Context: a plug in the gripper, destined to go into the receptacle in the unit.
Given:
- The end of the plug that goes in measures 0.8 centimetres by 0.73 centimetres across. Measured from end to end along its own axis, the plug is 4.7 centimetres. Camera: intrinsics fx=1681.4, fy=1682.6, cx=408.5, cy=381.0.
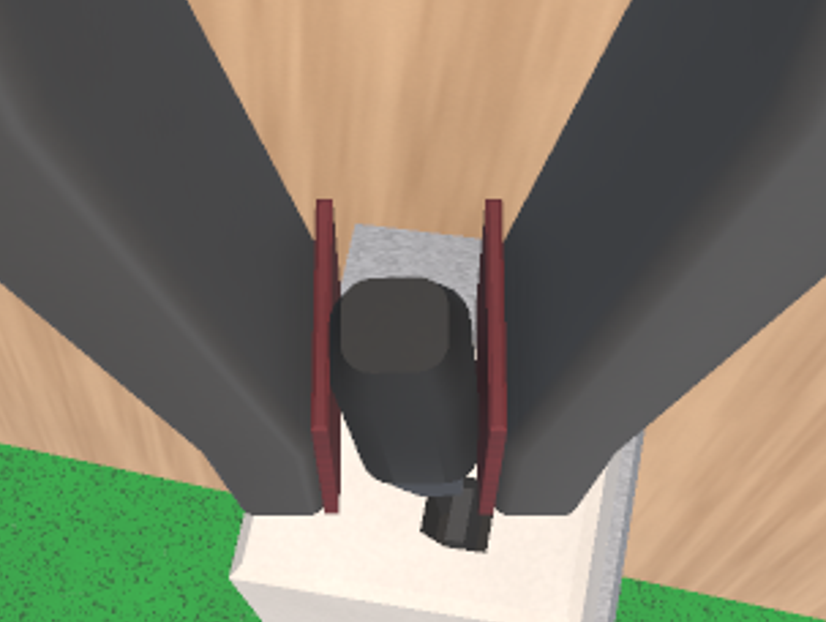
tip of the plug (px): [426, 458]
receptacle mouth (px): [458, 512]
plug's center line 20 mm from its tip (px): [414, 410]
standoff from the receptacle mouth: 17.3 mm
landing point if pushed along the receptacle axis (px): [443, 510]
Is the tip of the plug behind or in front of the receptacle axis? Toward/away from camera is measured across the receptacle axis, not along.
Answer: behind
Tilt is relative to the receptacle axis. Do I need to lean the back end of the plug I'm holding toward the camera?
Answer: No.
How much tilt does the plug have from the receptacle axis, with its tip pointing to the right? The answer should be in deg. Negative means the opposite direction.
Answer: -1
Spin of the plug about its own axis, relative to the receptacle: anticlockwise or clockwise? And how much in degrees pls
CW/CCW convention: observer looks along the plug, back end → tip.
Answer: 11° anticlockwise
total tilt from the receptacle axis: 8°
